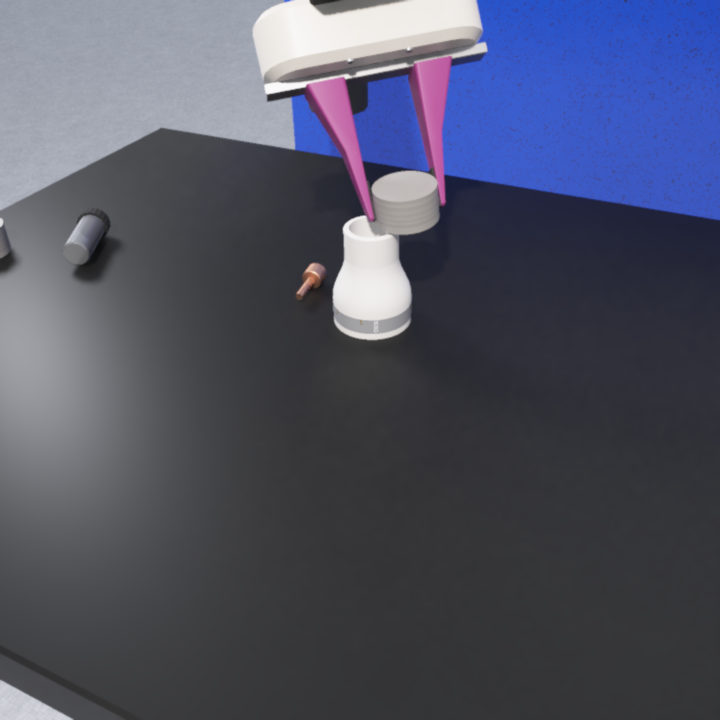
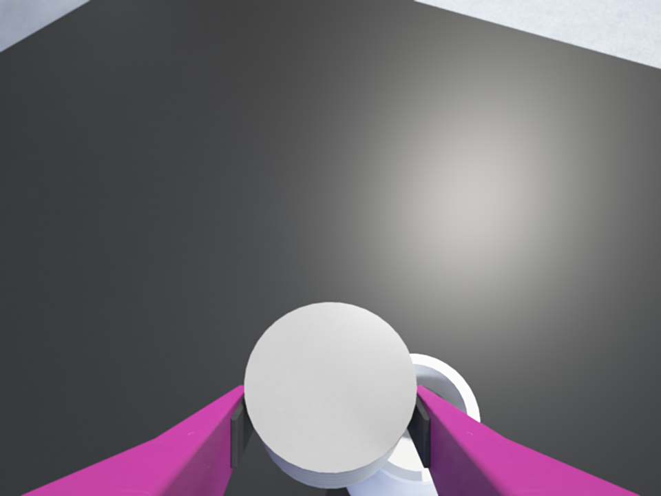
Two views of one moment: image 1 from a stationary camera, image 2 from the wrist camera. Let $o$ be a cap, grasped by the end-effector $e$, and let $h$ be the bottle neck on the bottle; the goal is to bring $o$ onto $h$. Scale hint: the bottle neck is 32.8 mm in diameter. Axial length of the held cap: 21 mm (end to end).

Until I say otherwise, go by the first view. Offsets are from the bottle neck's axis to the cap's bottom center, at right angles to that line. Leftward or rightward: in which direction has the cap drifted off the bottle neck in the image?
Rightward

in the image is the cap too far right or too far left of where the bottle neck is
too far right

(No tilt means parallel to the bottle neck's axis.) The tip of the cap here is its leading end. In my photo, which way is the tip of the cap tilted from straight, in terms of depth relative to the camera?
Away from the camera

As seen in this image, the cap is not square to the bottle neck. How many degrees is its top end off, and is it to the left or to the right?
5 degrees, to the left

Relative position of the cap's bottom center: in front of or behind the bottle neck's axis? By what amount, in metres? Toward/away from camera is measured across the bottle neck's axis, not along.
Behind, 0.0037 m

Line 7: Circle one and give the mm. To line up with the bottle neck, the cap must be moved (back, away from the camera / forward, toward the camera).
Forward, toward the camera, 3.7 mm
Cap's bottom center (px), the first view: [407, 218]
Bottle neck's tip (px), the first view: [371, 227]
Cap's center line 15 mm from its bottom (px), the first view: [405, 195]
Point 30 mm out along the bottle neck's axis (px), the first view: [370, 179]
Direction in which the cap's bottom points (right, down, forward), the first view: [0.12, 0.78, 0.62]
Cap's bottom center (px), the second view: [330, 406]
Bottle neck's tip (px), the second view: [414, 413]
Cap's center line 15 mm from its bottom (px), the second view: [330, 387]
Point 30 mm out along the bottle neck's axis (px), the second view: [422, 376]
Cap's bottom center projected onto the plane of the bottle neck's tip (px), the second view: [331, 410]
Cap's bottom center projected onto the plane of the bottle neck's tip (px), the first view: [407, 224]

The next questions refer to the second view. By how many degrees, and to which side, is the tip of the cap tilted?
6° to the left
